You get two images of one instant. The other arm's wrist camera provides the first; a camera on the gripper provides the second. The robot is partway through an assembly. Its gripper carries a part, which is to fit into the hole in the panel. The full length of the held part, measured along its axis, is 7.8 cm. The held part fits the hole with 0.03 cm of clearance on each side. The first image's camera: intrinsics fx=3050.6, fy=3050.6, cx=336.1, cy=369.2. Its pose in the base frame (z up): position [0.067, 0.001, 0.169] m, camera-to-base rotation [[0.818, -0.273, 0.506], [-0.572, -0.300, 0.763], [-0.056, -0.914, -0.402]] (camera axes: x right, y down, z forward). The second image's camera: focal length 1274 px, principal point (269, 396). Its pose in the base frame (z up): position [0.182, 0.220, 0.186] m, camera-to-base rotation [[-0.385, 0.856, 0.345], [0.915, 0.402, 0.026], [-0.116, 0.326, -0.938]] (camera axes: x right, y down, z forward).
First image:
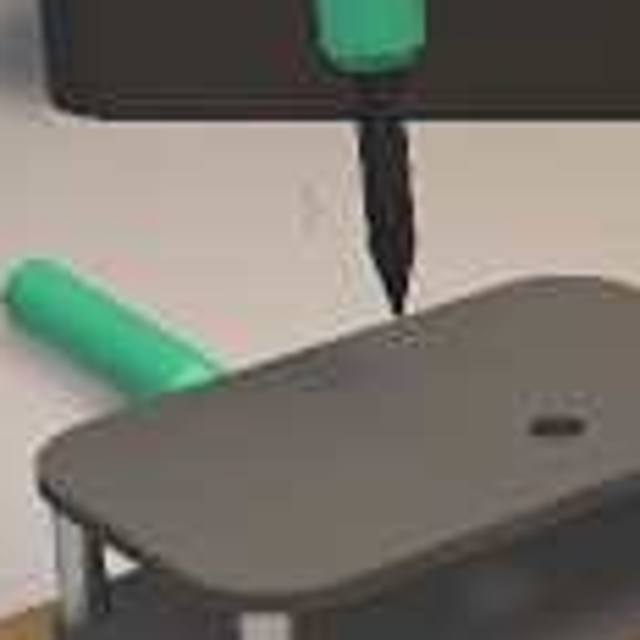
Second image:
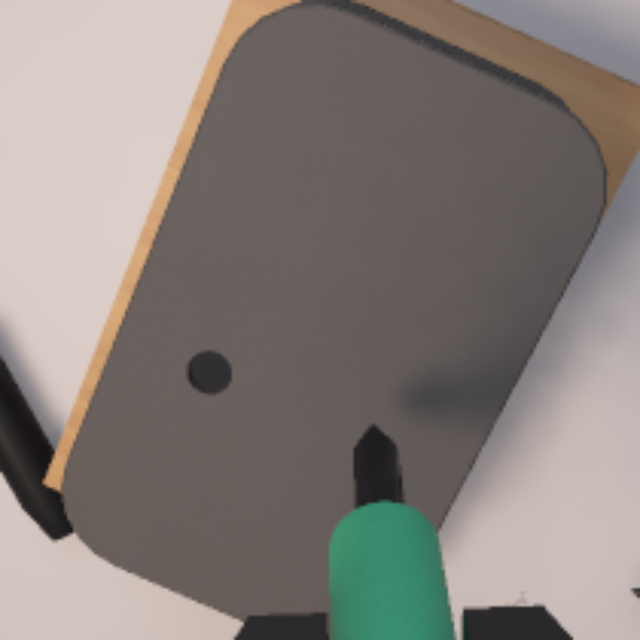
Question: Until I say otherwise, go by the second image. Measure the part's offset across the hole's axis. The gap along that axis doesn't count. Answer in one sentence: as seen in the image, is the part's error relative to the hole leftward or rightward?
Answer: Its error is rightward.
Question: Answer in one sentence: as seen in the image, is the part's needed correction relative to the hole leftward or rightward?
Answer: Its needed correction is leftward.
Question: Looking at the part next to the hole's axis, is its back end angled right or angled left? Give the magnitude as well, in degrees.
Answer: 5° right
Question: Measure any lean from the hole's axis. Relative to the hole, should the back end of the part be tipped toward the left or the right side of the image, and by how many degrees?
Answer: Toward the left side, 5 degrees
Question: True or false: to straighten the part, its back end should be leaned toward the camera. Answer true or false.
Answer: true
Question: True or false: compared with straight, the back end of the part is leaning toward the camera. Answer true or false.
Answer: false
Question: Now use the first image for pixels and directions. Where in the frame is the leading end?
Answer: (398, 317)
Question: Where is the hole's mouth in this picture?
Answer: (556, 427)
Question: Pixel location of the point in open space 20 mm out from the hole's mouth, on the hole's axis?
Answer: (551, 238)
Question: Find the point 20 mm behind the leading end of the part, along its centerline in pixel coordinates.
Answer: (381, 127)
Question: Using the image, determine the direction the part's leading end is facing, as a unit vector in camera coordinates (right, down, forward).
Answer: [0.09, 0.94, 0.31]
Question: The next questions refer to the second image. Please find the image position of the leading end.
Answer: (373, 427)
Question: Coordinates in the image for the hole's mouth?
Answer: (209, 372)
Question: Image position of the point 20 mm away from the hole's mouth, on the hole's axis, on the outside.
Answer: (179, 431)
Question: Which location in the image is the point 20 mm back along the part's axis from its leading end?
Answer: (380, 508)
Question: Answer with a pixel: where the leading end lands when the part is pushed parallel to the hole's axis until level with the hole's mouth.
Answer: (375, 407)
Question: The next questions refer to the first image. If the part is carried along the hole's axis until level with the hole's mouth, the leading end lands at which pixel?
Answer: (401, 379)
